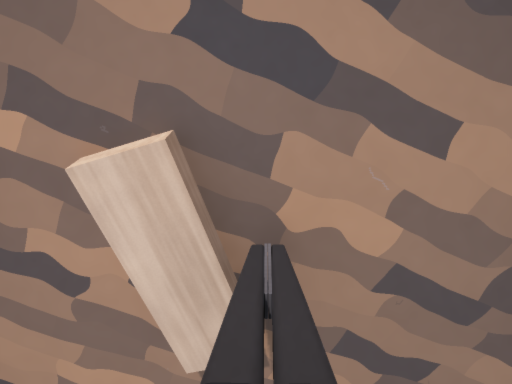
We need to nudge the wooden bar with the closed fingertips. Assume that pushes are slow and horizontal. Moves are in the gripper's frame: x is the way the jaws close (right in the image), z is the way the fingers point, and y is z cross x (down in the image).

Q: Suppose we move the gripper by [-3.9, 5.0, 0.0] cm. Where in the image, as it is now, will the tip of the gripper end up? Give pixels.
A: [198, 329]

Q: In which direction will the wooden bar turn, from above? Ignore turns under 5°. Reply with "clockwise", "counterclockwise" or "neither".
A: clockwise

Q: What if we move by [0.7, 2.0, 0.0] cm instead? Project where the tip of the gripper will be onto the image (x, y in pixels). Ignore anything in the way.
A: [282, 286]
